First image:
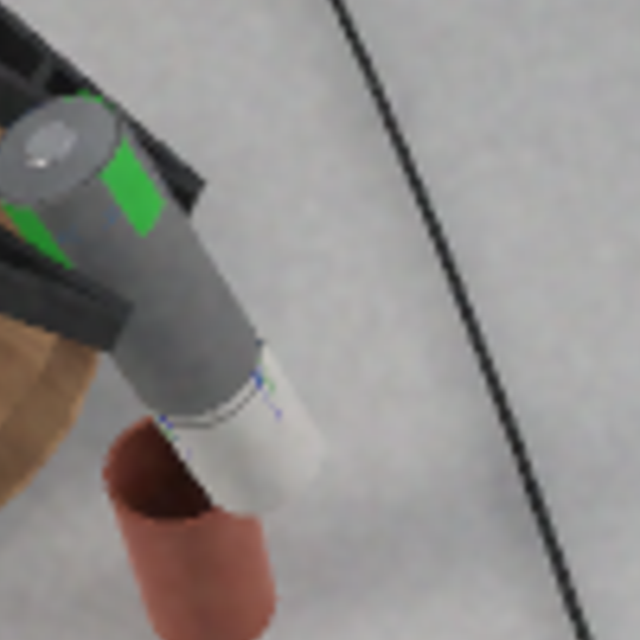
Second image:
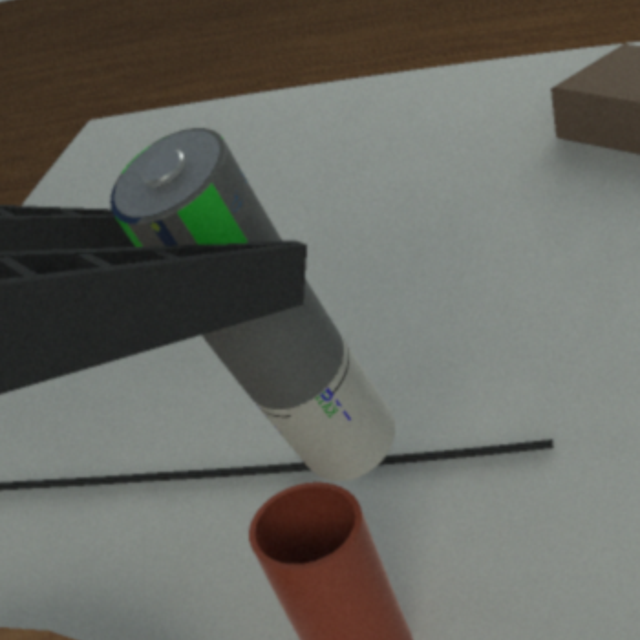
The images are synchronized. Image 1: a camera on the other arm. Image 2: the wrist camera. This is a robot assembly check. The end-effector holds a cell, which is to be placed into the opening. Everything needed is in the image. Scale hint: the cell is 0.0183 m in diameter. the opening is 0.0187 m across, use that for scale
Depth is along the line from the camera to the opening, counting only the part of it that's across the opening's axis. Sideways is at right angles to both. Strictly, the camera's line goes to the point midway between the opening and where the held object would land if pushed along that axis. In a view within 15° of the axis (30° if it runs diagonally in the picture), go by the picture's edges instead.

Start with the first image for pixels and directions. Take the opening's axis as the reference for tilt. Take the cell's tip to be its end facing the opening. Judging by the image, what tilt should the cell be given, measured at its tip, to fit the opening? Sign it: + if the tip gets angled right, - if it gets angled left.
-15°
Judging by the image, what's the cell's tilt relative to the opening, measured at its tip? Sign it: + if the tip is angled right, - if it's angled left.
15°
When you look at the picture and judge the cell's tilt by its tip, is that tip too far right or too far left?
The tip is too far right.
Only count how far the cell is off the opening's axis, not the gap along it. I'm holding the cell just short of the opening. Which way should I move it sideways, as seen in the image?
Left.
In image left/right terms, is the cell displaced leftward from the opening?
No
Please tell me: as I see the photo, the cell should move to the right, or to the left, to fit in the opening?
To the left
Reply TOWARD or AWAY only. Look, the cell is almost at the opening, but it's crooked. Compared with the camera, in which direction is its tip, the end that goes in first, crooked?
TOWARD
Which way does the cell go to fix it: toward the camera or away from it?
Away from the camera, 8.8 mm.
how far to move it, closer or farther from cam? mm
farther, 8.8 mm
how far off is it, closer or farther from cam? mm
closer, 8.8 mm
